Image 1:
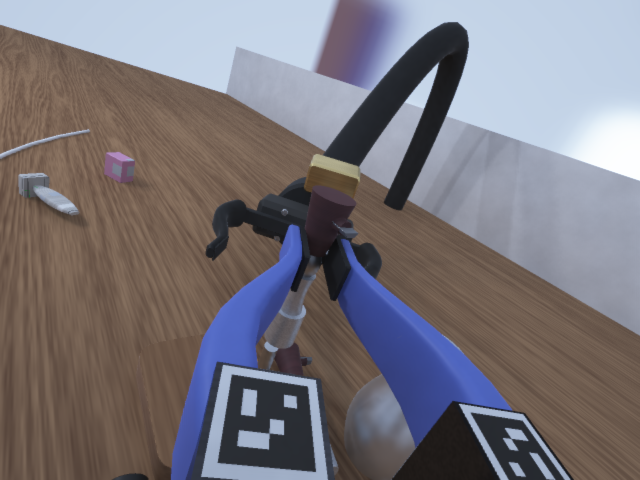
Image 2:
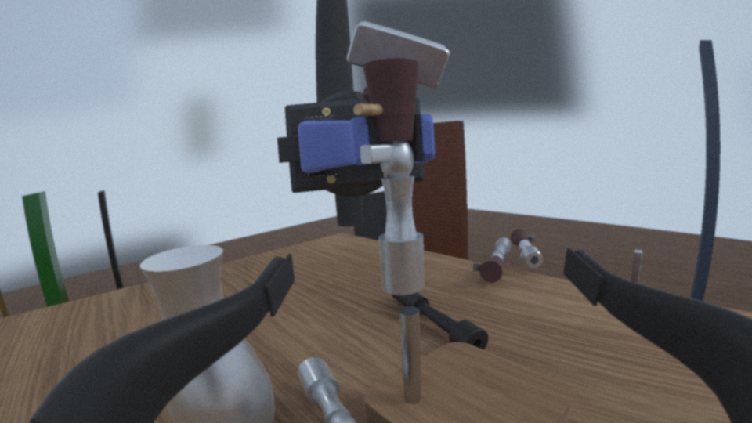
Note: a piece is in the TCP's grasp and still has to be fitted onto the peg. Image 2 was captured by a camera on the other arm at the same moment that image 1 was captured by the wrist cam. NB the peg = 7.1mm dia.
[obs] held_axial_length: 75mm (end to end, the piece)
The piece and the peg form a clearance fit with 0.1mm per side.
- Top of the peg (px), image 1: (271, 346)
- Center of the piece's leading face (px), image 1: (279, 336)
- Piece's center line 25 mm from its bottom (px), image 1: (295, 296)
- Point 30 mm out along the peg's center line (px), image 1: (290, 299)
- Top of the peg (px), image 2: (409, 310)
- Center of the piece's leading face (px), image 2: (403, 286)
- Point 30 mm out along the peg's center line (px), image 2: (405, 228)
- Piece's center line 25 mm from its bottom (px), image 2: (399, 216)
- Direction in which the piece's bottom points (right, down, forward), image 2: [0.06, 0.98, 0.19]
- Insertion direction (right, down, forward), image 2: [0.07, 0.98, 0.19]
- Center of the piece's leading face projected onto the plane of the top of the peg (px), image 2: (404, 309)
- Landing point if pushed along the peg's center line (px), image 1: (273, 349)

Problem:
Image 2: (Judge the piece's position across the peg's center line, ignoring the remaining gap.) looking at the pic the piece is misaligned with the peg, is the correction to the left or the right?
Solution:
to the right

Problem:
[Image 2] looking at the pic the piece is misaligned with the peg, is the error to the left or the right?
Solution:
to the left

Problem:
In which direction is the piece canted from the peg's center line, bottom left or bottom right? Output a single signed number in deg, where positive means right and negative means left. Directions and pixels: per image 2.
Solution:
0

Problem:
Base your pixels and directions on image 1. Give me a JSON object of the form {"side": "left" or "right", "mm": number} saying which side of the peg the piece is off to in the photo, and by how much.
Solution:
{"side": "right", "mm": 1.8}

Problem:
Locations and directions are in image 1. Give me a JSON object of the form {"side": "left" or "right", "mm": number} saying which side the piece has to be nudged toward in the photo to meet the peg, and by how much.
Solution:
{"side": "left", "mm": 1.8}
